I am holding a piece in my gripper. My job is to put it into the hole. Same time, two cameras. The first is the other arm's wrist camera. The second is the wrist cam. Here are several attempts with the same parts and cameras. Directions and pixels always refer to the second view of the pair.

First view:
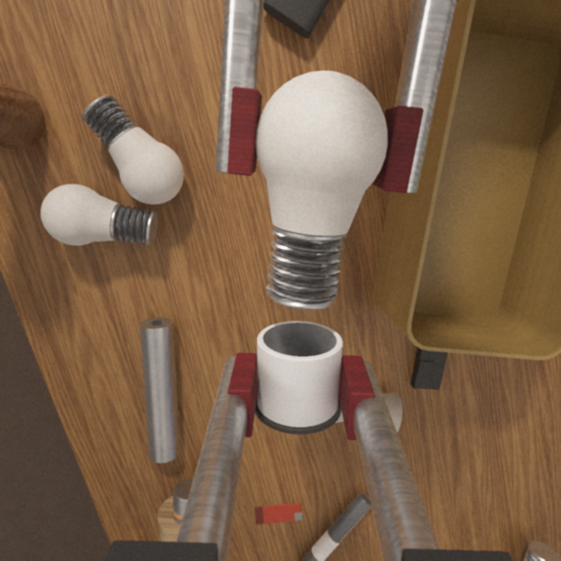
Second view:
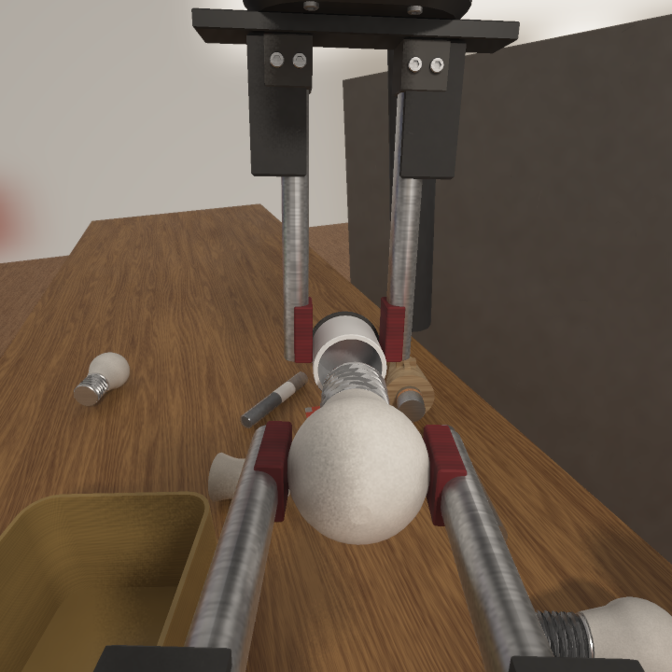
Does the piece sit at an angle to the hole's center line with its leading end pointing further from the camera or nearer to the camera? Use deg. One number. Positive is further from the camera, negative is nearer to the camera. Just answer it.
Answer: 1
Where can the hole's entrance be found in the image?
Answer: (350, 369)

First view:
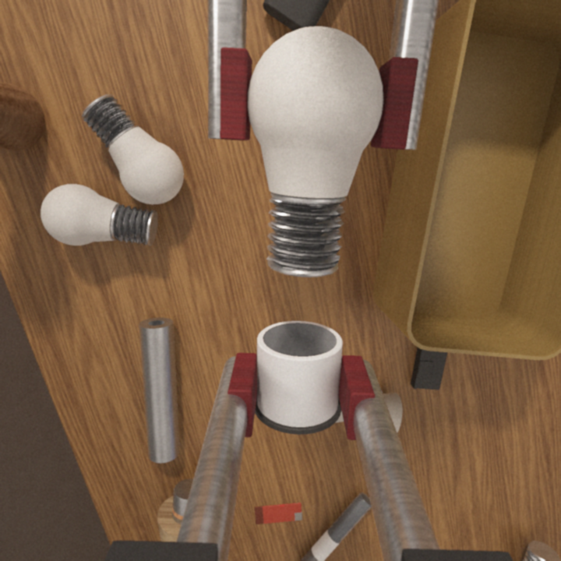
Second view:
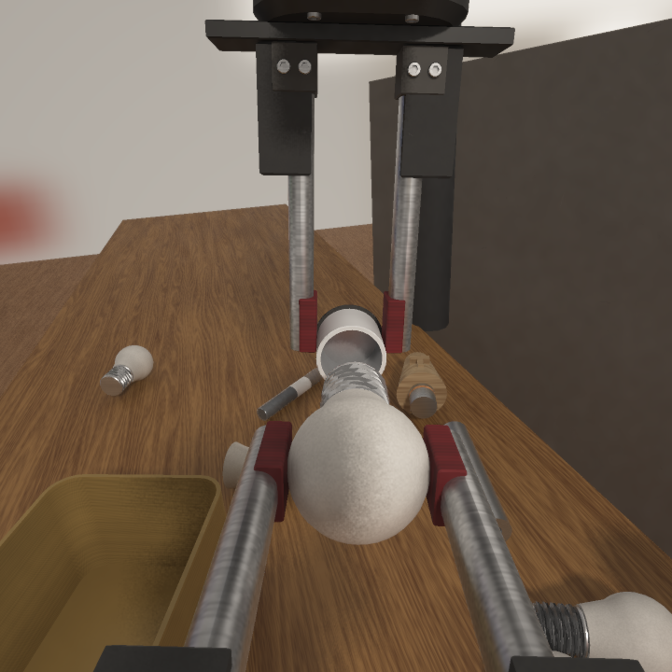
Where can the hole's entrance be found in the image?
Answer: (351, 359)
